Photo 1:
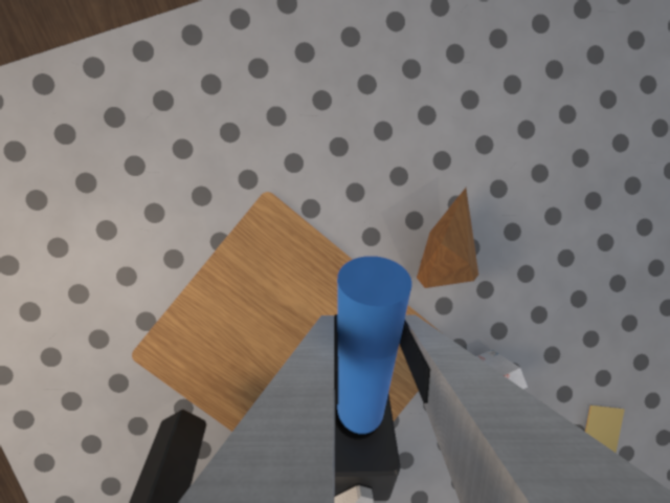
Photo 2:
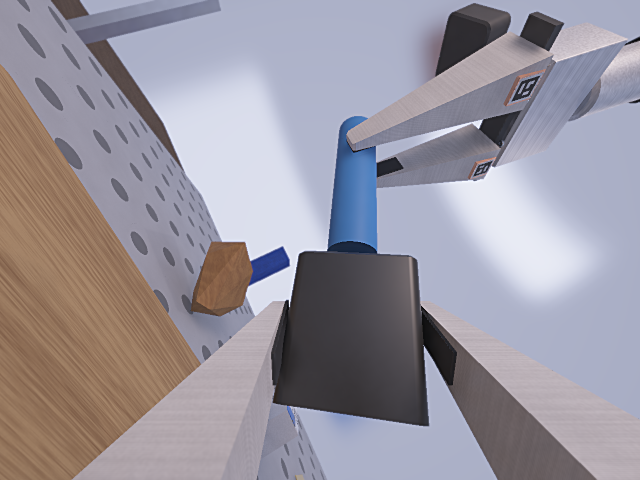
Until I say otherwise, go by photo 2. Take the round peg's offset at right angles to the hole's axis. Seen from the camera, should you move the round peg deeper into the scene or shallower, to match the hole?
Shallower

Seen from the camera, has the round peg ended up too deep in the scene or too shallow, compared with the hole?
Too deep

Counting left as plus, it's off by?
-2.1 mm

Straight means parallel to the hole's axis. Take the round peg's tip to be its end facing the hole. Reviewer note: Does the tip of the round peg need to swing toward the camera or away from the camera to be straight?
The tip needs to swing 2° away from the camera.

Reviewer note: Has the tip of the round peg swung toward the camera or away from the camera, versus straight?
The tip has swung 2° toward the camera.
